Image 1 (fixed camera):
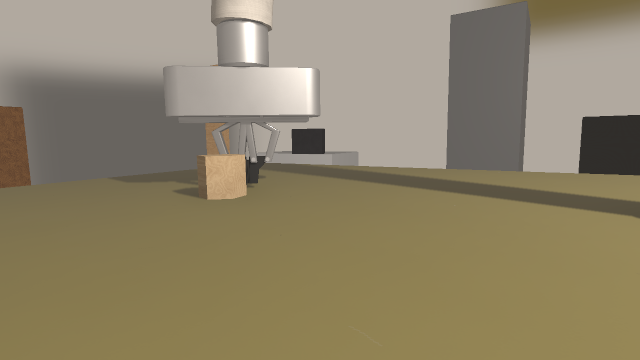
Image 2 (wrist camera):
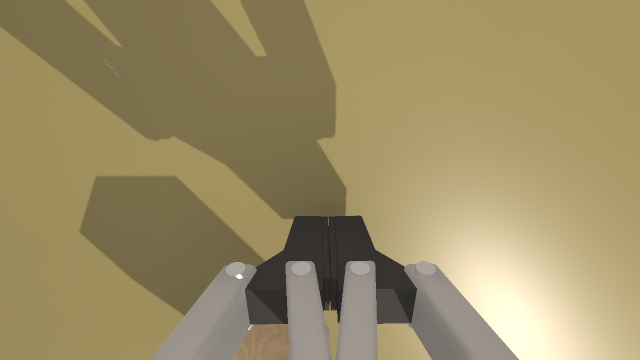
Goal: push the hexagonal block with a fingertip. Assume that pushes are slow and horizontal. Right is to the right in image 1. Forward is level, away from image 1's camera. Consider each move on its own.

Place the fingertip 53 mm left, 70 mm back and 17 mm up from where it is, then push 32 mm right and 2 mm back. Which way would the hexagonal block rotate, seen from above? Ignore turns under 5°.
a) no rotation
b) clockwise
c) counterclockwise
c

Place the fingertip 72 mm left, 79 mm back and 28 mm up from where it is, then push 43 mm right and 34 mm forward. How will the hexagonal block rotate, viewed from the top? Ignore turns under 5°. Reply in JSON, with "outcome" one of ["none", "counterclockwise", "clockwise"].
{"outcome": "clockwise"}

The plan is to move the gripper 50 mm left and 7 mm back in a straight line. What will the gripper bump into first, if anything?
Nothing

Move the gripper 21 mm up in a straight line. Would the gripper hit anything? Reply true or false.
false

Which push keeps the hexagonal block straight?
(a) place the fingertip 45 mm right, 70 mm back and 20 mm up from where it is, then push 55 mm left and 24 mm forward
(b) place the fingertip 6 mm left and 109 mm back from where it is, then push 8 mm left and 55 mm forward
(b)

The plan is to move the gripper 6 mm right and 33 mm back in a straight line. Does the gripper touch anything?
Yes.

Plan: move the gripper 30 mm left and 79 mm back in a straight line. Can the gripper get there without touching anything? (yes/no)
no

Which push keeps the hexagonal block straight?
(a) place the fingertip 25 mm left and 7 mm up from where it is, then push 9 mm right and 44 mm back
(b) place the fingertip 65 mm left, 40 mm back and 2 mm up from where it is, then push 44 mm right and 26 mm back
(a)
